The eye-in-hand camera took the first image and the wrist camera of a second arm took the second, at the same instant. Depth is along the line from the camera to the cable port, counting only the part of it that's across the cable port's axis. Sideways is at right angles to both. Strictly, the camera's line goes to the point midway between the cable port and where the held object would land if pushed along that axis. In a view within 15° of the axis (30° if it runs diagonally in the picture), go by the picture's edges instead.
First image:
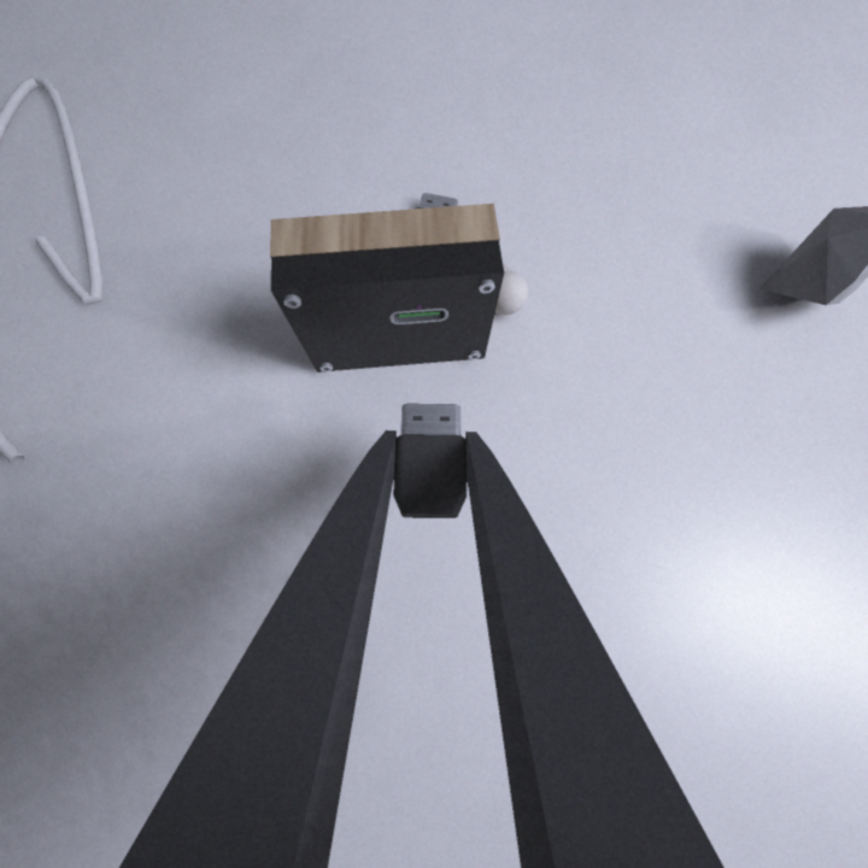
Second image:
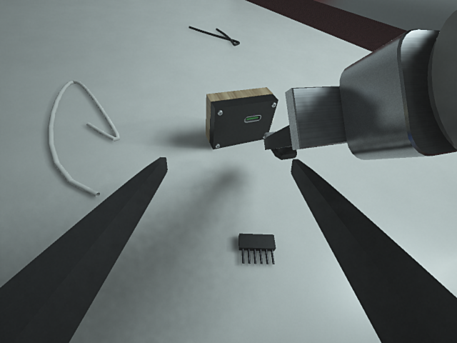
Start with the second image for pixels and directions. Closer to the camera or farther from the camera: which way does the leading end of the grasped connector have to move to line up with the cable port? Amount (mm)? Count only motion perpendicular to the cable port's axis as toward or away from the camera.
farther, 7.0 mm
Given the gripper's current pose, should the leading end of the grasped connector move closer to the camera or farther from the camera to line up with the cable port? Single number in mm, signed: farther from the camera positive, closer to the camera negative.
7.0
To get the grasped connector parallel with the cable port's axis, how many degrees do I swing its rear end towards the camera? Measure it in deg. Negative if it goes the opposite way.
-7
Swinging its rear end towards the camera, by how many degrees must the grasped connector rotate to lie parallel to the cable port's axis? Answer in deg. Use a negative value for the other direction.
-7
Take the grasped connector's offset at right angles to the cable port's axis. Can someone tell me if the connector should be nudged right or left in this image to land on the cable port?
It should be nudged left.
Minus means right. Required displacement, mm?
7.0 mm
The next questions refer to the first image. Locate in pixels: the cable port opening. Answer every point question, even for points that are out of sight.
(419, 316)
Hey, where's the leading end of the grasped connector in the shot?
(431, 407)
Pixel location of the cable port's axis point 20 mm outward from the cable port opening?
(423, 363)
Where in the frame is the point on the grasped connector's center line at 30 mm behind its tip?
(430, 496)
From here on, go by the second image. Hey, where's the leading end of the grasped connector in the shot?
(272, 133)
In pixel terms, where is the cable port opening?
(252, 118)
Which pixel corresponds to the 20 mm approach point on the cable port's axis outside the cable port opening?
(260, 129)
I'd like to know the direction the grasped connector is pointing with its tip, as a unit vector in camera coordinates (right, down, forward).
[-0.29, -0.68, 0.67]
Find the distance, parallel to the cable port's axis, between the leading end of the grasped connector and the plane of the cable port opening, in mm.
41.3 mm
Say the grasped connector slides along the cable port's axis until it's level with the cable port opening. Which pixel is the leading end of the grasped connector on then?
(255, 111)
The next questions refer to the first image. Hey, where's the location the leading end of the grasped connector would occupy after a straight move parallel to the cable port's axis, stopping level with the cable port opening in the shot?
(421, 300)
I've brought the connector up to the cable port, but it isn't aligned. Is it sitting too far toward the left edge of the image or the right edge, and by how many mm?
The right edge, 1.2 mm
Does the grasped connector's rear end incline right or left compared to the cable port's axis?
left
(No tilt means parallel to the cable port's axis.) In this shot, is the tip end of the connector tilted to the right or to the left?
It's tilted to the right.
